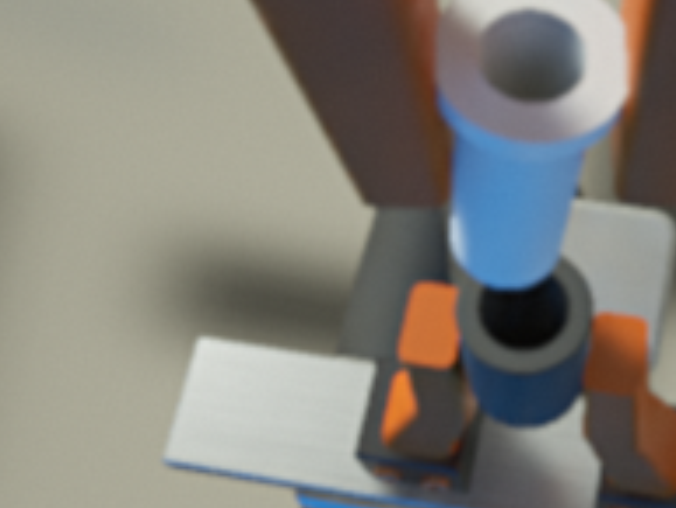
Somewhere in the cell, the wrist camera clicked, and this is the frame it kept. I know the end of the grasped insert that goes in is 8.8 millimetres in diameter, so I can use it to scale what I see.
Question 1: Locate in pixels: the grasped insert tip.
[507, 237]
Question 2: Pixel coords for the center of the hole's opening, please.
[523, 307]
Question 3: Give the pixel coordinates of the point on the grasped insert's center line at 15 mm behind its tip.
[520, 139]
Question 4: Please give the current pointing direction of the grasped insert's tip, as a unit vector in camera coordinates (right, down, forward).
[-0.10, 0.35, 0.93]
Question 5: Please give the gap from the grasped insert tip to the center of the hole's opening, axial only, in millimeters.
29.8
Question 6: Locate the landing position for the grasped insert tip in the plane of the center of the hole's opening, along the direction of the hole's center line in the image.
[516, 353]
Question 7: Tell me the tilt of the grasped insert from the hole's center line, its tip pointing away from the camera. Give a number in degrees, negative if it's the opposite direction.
-1
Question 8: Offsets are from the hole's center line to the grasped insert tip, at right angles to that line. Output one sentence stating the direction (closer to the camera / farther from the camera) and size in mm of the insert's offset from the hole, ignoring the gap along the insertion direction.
The insert is 5.1 mm closer to the camera.
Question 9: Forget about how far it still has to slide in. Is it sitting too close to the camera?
Yes
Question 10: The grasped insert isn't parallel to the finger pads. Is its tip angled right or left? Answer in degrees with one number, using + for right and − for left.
-5
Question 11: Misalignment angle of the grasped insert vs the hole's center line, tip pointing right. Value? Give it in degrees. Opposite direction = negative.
-5
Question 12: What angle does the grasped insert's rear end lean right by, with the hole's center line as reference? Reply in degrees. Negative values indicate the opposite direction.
5
